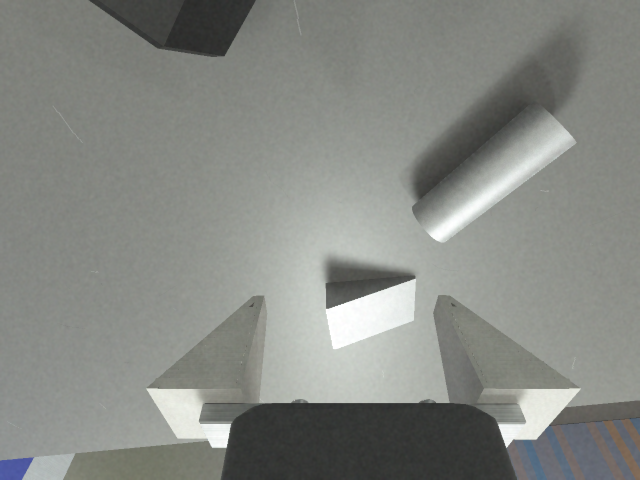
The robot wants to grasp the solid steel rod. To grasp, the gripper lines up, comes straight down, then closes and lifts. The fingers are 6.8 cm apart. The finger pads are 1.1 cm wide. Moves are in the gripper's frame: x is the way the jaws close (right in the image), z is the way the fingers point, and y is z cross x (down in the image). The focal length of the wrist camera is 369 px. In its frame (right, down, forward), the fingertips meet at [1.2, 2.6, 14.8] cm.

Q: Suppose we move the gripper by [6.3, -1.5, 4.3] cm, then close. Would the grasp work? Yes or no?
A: No

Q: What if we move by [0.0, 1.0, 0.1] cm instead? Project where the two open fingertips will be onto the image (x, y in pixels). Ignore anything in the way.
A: [268, 317] and [430, 316]

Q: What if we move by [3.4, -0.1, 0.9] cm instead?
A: [349, 286] and [513, 286]
